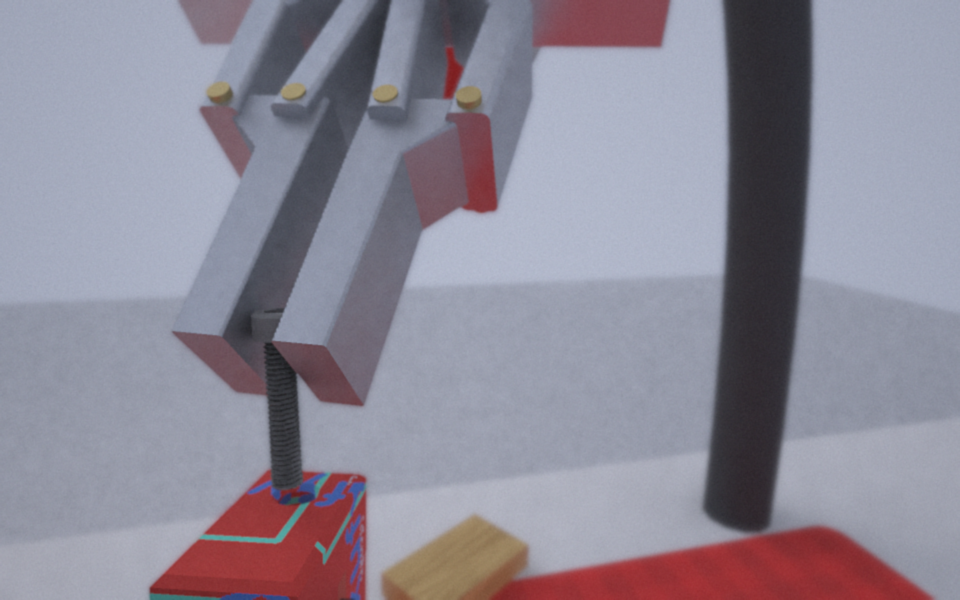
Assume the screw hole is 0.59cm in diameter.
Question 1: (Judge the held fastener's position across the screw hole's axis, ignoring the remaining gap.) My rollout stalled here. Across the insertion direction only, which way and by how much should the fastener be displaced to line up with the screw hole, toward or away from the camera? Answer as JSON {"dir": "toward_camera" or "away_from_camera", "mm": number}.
{"dir": "away_from_camera", "mm": 2.2}
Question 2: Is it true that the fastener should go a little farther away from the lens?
Yes
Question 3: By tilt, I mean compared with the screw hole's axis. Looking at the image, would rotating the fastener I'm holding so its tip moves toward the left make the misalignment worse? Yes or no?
No
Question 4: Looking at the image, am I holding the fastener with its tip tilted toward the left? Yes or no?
No
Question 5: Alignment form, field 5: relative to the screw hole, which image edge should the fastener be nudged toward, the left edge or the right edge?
Right edge
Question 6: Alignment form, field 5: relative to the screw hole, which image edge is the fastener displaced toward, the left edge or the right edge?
Left edge
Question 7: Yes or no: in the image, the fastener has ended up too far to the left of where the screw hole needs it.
Yes
